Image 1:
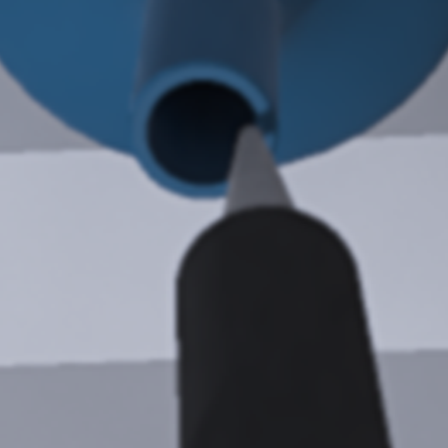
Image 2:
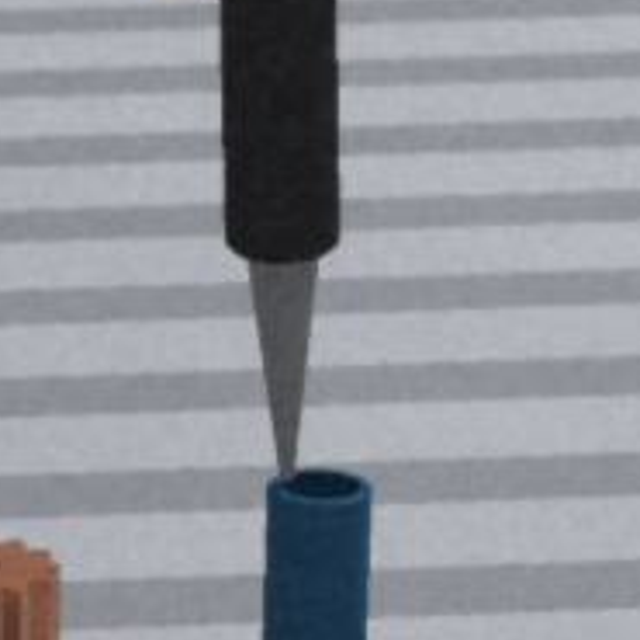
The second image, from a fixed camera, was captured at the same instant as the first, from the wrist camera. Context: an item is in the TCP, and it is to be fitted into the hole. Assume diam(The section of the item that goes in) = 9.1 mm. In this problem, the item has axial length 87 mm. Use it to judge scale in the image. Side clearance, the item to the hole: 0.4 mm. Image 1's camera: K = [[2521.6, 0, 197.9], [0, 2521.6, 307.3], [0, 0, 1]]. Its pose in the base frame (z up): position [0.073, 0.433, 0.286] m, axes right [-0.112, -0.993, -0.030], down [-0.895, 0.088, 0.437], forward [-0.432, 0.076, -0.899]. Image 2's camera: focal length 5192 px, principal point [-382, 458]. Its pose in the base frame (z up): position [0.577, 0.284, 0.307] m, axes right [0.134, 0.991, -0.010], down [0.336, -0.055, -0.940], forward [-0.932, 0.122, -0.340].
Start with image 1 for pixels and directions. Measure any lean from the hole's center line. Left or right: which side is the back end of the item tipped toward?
Right
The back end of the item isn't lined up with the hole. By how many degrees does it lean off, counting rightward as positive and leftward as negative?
+3°
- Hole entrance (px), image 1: [203, 132]
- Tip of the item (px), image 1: [251, 137]
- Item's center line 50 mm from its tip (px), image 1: [281, 416]
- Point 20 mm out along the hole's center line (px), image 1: [196, 228]
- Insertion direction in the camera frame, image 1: [0.03, -0.44, 0.90]
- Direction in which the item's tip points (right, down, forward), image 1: [-0.02, -0.44, 0.90]
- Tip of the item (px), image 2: [287, 476]
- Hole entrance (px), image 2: [319, 485]
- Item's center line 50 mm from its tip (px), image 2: [279, 83]
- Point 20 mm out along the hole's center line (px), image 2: [325, 330]
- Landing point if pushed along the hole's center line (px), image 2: [286, 486]
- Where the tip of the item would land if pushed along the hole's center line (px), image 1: [251, 131]
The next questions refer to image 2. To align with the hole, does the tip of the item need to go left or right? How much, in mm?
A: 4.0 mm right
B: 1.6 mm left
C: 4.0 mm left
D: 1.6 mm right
A
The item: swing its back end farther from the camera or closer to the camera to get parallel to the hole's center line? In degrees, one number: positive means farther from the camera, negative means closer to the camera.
0
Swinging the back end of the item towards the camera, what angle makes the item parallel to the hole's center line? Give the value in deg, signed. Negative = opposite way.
0
